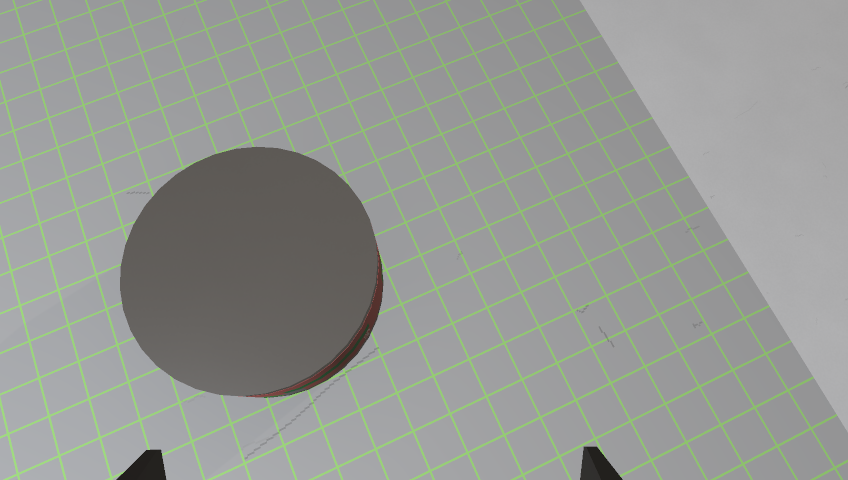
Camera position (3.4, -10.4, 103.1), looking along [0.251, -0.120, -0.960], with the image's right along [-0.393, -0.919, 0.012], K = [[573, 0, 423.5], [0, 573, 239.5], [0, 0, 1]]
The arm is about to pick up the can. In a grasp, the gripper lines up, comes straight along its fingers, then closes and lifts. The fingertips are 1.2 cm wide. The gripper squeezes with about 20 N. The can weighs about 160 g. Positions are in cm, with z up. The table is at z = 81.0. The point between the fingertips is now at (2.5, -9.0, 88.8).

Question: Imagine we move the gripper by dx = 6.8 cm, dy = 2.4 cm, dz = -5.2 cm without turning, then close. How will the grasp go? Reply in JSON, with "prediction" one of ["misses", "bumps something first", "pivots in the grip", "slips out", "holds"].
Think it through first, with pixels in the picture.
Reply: Open fingertips: (104, 285) and (387, 284)
Their height above the table: 2.6 cm
Way in: clear.
The fingers overlap it by 1.5 cm from their tips.
Width at the pads: 8.4 cm
Once gripped, the pads press on it about 5° from head-on.
Weight: about 160 g
Center of mass: (263, 275)
The pads can hold that.
Answer: {"prediction": "holds"}

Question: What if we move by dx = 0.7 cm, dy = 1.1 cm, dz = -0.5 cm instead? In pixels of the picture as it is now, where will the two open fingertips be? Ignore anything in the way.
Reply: (121, 453) and (521, 450)

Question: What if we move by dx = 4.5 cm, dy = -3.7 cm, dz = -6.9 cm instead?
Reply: (305, 287) and (563, 286)
